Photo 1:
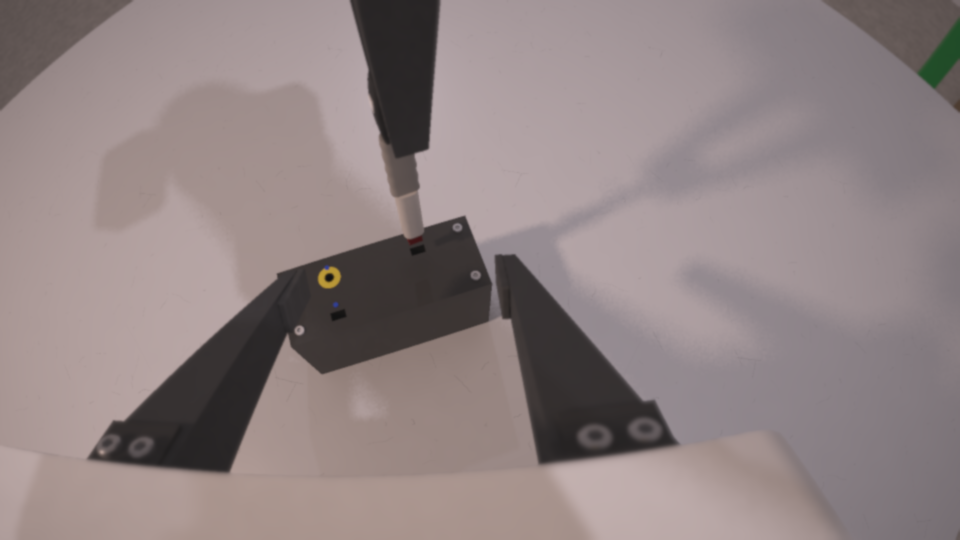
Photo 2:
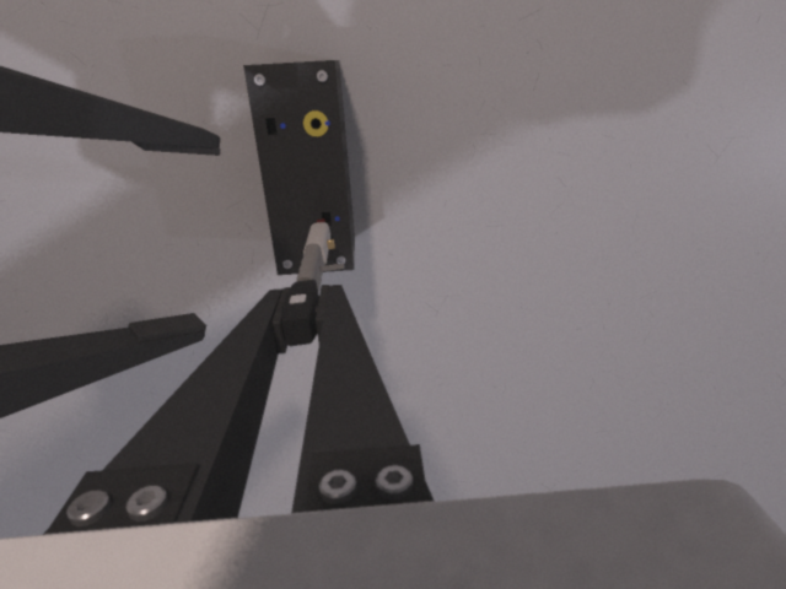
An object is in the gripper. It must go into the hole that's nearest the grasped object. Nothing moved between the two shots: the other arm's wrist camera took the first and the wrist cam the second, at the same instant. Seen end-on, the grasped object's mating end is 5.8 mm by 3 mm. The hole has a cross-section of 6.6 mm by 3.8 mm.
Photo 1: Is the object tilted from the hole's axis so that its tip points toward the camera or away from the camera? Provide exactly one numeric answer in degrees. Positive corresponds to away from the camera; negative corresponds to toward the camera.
0
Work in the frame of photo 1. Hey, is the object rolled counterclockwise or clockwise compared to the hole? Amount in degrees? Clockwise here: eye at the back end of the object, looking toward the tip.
4 deg counterclockwise
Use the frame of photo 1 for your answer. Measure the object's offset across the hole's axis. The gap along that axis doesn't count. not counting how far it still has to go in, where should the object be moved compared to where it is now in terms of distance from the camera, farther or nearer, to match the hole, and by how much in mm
farther, 1.2 mm
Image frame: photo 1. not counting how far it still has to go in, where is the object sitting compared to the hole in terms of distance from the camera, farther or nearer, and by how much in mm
nearer, 1.2 mm
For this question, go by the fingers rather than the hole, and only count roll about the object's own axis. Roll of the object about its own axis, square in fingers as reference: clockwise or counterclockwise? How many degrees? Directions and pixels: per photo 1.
4 deg counterclockwise
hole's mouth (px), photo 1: (417, 250)
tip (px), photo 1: (415, 240)
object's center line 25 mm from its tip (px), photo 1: (408, 207)
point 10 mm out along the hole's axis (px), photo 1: (415, 238)
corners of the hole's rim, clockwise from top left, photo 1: (409, 248), (423, 244), (426, 251), (411, 256)
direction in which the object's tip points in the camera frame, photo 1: [-0.02, 0.43, 0.90]
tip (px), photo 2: (322, 225)
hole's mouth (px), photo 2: (326, 219)
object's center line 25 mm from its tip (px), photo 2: (317, 245)
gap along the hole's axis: 11.0 mm
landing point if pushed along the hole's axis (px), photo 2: (323, 218)
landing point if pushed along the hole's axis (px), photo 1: (417, 252)
